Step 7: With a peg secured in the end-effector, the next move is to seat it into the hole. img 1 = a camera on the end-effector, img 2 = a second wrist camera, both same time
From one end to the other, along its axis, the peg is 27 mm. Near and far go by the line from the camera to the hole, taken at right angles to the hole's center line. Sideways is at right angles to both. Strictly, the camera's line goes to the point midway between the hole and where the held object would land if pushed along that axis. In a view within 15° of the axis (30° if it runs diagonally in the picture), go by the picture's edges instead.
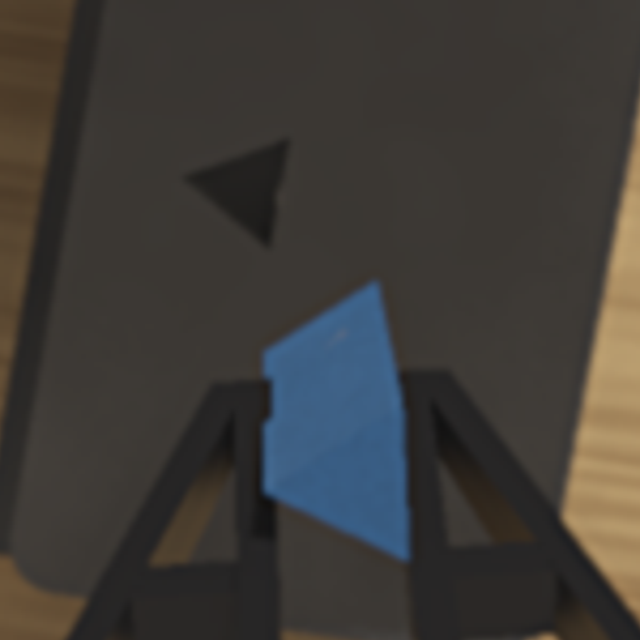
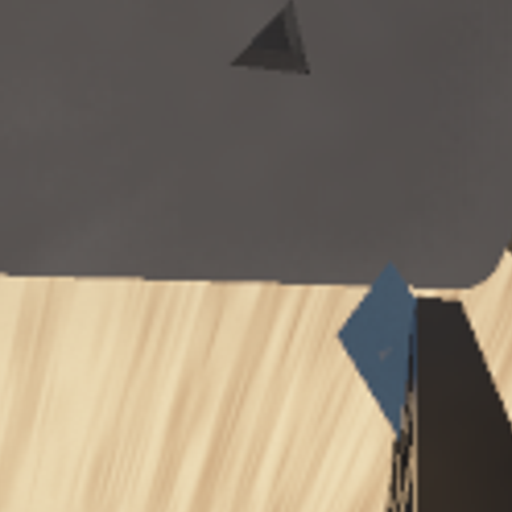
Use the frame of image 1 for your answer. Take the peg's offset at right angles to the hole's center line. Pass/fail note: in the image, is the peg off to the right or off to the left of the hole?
Off to the right
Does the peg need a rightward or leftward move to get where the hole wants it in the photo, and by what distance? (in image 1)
Leftward, 7.1 mm
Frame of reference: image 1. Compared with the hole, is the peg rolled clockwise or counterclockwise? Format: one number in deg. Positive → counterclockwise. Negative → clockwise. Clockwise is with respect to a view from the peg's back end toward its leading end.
13
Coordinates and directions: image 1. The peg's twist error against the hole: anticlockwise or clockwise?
The twist error is anticlockwise.
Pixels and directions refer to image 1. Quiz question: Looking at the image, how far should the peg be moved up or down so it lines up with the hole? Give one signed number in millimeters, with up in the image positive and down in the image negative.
+3.9 mm
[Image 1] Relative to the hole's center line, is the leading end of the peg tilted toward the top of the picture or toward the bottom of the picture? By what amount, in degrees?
up, 2°
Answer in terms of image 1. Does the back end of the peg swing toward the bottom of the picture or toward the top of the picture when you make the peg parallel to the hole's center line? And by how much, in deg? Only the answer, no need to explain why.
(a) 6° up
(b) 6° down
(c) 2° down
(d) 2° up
d
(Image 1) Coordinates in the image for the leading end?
(340,348)
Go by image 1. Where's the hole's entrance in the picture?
(247,188)
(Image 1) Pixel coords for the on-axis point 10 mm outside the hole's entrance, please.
(245,210)
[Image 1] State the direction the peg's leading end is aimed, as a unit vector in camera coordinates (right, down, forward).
[-0.06, -0.10, 0.99]
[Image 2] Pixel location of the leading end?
(383,305)
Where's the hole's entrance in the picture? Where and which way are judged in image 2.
(277,46)
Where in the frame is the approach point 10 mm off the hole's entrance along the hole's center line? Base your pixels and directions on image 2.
(310,88)
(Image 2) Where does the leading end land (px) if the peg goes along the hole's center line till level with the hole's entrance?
(239,103)
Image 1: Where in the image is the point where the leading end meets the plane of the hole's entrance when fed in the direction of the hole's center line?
(326,230)
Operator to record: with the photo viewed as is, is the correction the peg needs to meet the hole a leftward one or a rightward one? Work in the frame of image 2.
Rightward
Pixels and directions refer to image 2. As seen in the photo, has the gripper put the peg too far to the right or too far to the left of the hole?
It has put it too far to the left.
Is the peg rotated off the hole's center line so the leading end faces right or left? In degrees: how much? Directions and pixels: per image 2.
right, 2°
